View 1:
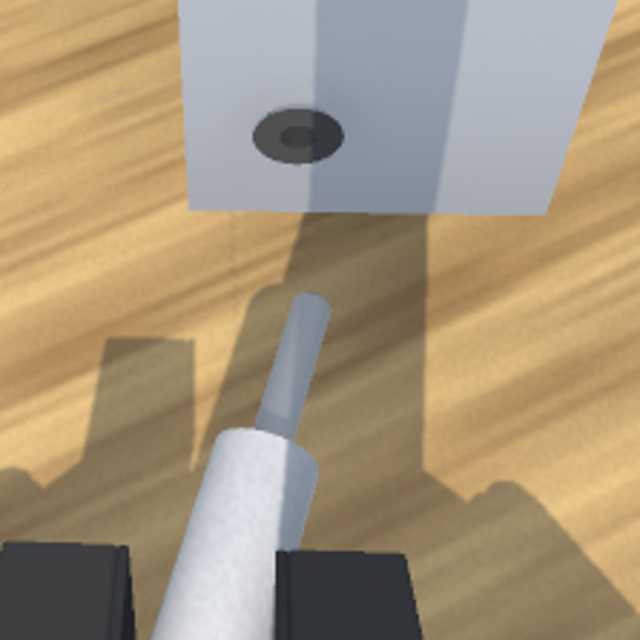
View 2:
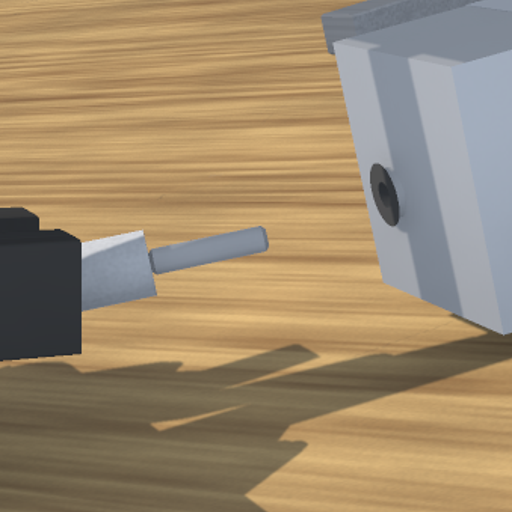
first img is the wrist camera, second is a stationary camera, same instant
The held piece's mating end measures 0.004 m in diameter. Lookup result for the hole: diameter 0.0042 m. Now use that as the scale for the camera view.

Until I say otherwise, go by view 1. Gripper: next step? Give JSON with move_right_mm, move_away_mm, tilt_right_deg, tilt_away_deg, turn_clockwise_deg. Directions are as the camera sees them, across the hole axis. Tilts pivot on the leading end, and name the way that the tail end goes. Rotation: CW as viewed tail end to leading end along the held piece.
{"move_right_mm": -1.2, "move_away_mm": -0.9, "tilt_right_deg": 15, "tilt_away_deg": 2, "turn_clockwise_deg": 0}
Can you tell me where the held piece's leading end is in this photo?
(313, 299)
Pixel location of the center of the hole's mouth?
(298, 137)
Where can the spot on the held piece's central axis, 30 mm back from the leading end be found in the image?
(231, 577)
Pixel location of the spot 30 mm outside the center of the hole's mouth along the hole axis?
(303, 379)
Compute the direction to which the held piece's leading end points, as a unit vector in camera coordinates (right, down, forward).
[0.31, -0.74, 0.60]
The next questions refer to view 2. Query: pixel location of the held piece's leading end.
(267, 237)
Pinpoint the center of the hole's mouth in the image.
(384, 194)
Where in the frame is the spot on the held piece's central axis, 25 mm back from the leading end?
(104, 272)
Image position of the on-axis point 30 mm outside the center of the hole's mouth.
(205, 248)
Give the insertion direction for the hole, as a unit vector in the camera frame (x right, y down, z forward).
[0.89, -0.29, 0.35]
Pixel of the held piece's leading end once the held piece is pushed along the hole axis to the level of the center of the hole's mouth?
(389, 200)
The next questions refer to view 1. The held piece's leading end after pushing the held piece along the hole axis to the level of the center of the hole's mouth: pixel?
(308, 141)
